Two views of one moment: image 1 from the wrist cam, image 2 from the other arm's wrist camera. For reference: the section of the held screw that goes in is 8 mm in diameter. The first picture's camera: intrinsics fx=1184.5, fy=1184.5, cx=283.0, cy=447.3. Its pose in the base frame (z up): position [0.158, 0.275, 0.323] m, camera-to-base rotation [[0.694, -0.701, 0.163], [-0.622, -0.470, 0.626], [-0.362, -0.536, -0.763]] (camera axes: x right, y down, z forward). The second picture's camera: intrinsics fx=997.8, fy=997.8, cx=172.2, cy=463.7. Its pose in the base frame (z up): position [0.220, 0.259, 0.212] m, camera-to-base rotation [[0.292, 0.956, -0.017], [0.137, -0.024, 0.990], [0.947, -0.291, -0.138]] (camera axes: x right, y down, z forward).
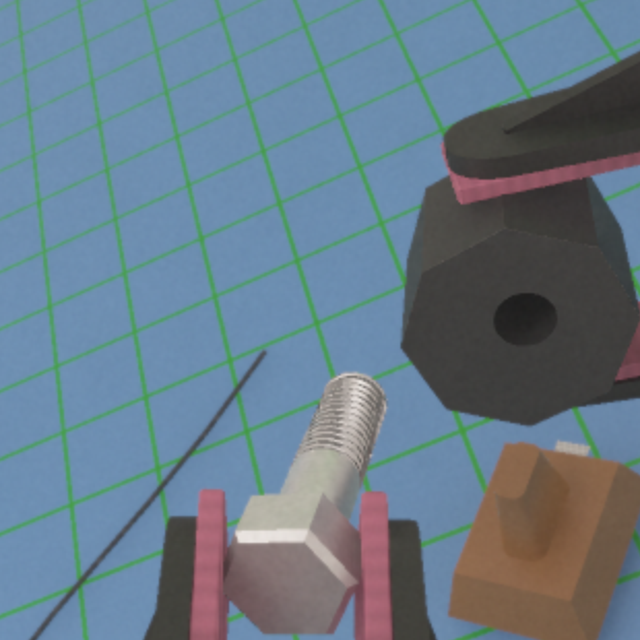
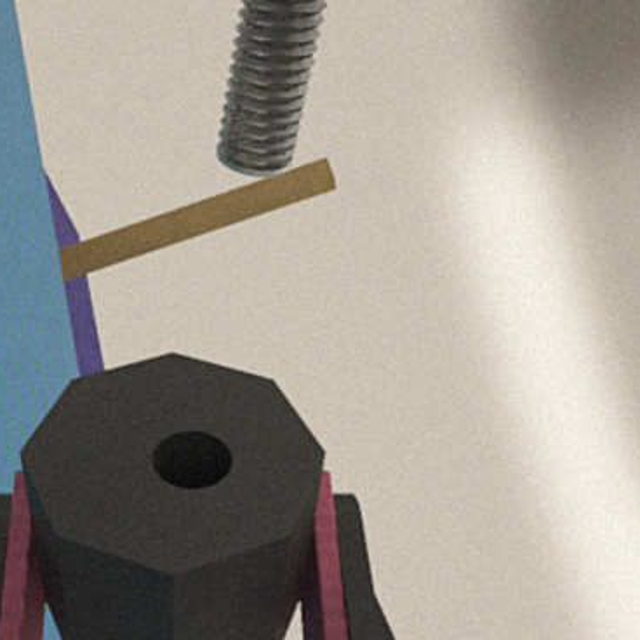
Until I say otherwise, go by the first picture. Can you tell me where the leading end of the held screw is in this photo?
[355, 399]
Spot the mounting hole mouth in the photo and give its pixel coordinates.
[525, 319]
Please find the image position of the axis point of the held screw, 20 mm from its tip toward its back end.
[319, 493]
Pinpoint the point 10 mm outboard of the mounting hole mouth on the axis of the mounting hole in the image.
[528, 362]
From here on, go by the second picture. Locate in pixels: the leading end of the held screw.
[253, 161]
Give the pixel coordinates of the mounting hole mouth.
[192, 459]
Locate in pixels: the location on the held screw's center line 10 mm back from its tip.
[272, 60]
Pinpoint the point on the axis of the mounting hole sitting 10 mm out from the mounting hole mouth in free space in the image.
[193, 387]
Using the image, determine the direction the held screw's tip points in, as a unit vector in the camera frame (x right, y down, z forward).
[-0.13, 0.75, 0.65]
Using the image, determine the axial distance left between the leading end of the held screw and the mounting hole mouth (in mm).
22.3
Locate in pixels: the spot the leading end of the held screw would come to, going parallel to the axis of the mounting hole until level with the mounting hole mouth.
[242, 333]
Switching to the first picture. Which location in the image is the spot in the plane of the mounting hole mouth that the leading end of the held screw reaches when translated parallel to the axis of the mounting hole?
[367, 301]
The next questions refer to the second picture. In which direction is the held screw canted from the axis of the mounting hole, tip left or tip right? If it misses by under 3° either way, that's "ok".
left
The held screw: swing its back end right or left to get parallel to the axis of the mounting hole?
left
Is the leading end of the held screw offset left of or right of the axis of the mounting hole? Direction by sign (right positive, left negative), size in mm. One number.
+4.8
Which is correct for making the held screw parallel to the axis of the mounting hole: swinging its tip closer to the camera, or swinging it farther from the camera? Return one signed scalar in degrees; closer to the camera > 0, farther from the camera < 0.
-6.2
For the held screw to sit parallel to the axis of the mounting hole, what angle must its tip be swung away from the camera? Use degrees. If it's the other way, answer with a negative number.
+6.2
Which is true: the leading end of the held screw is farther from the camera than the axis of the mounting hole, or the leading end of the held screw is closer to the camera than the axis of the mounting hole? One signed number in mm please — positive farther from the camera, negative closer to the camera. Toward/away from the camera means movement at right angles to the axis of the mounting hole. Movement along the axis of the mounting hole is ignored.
+20.6
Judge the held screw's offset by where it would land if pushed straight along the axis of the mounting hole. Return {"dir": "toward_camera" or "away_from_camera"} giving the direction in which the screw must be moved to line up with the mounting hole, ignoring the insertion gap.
{"dir": "toward_camera"}
